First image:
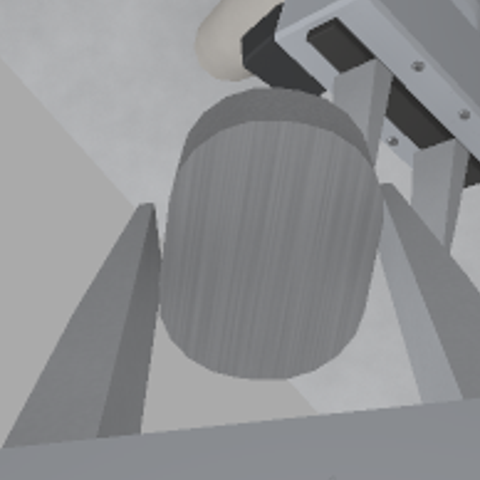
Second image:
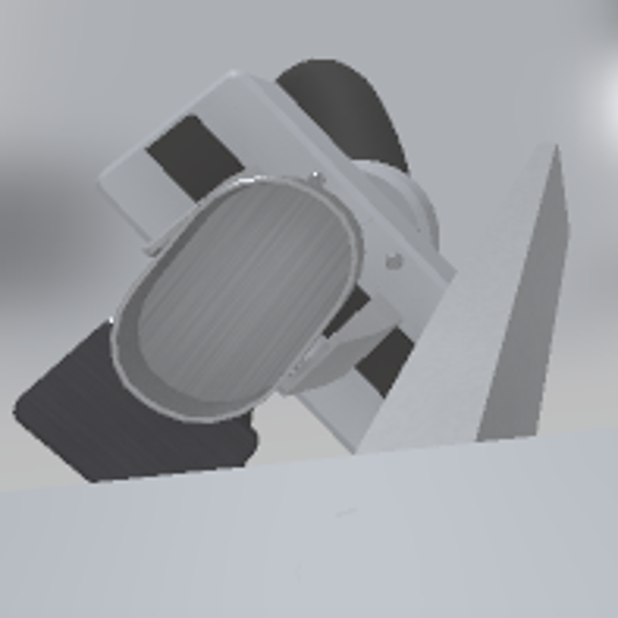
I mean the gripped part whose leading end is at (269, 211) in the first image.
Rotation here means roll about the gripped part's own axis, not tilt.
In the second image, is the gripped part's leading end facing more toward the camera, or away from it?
Toward
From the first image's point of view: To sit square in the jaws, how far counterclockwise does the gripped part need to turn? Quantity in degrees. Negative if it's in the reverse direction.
12
